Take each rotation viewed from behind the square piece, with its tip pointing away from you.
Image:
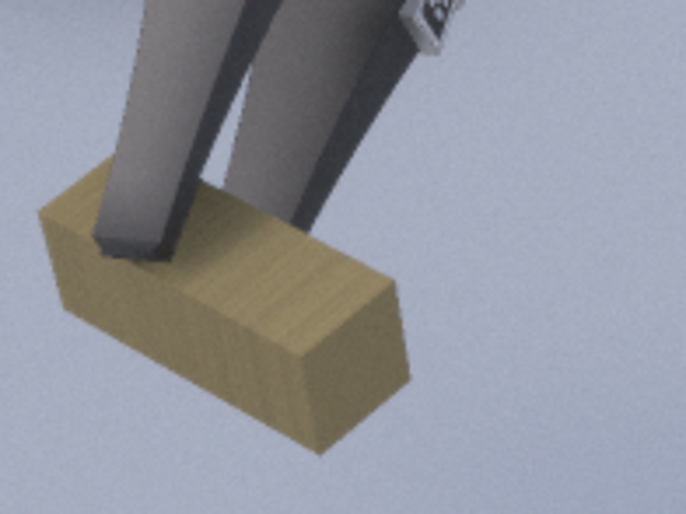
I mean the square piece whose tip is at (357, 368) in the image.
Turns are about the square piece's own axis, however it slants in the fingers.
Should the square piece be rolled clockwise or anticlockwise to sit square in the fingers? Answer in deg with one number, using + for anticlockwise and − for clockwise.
-21
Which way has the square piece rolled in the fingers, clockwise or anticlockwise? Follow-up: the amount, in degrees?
anticlockwise, 21°
